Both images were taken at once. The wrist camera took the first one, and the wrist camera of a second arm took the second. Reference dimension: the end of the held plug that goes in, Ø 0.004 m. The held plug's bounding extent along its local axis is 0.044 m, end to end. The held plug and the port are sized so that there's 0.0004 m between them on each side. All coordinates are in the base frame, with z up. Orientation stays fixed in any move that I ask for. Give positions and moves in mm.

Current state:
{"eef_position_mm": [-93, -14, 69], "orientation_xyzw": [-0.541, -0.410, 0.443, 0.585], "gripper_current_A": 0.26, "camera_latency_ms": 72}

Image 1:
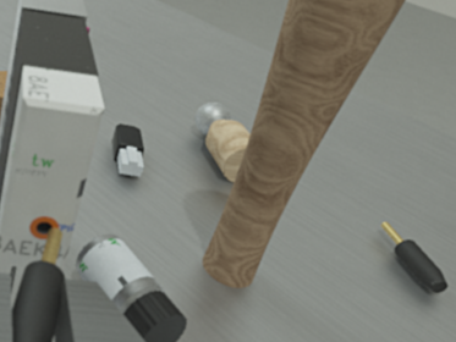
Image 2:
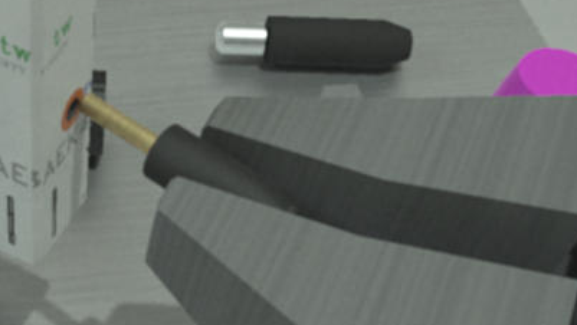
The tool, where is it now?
[-93, -14, 69]
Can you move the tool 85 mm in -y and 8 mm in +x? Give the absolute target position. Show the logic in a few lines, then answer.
Now at [-93, -14, 69]
Move by [8, -85, 0]
x: -93 + 8 = -85
y: -14 - 85 = -99
z: 69 + 0 = 69
=> [-85, -99, 69]
